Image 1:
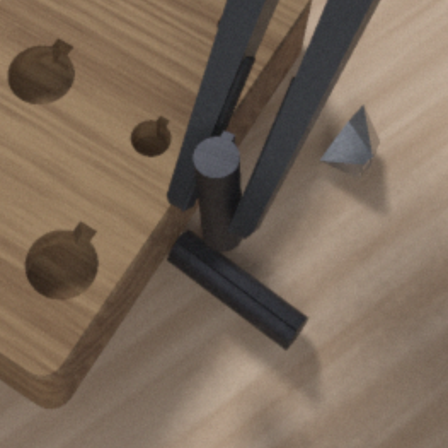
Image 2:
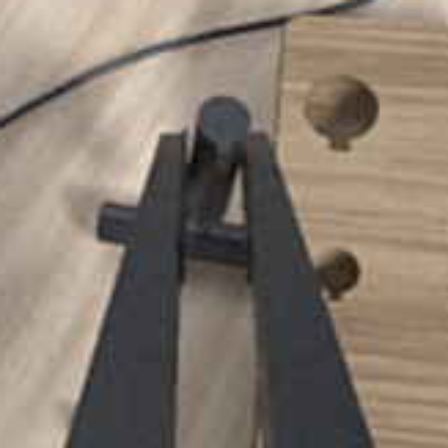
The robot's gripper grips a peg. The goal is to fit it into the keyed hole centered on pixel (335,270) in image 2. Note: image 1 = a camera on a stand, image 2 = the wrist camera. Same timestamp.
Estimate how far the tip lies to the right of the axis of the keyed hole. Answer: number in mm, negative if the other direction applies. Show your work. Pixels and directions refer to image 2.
Tip at [205, 205], keyed hole at [335, 270]
Gap along the axis ≈ 0.7 mm
Pushed straight in, it lands at [205, 206]
Its miss has a component of 136.6 px to the left
Scale that way ≈ 4.76 px/mm
Offset = 136.6 / 4.76 = 28.7 mm
Final answer: -28.7
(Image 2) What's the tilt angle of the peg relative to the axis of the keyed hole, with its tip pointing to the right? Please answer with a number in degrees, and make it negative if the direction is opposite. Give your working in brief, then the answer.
Tip at [205, 205]
30 mm back along its center line: [220, 138]
If it were straight, that would be at [202, 135]
The difference has a component of 17.4 px to the right
At about 5.34 px/mm, that's 17.4 / 5.34 = 3.3 mm
Its back end leans asin(3.3 / 30) = 6° that way, so its tip points to the left
Final answer: -6
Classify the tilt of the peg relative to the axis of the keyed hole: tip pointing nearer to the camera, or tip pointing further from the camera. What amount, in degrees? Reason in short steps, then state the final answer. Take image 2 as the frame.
Tip at [205, 205]
30 mm back along its center line: [220, 138]
If it were straight, that would be at [202, 135]
The difference has a component of 0.6 px nearer to the camera
At about 4.71 px/mm, that's 0.6 / 4.71 = 0.1 mm
Its back end leans asin(0.1 / 30) = 0° that way
Final answer: 0°
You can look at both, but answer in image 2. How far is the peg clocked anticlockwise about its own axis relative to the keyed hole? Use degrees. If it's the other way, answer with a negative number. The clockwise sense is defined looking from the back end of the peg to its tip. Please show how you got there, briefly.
Across its tip, its midline runs from [182, 204] to [228, 205]
Matched to the keyed hole, that would run from [182, 202] to [228, 207]
So it's rolled about 6° anticlockwise
Final answer: 6
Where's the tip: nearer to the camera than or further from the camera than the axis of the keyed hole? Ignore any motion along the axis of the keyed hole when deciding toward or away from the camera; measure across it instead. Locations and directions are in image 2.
Further
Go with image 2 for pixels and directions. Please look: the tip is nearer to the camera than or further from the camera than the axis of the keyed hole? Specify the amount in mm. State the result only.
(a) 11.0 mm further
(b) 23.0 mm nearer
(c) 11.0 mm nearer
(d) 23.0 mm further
a
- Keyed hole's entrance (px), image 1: [150, 138]
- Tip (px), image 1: [222, 232]
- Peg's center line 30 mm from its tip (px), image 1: [217, 173]
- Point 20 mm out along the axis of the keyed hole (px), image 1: [150, 101]
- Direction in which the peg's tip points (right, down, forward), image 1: [0.09, 0.56, 0.82]
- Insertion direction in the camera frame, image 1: [0.01, 0.51, 0.86]
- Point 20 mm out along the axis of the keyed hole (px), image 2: [346, 230]
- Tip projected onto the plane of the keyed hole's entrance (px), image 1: [222, 233]
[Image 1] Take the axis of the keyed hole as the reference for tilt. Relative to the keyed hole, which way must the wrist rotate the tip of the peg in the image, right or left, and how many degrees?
Left, 5 degrees
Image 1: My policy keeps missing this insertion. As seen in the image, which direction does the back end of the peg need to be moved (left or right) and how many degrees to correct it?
Right, 5 degrees
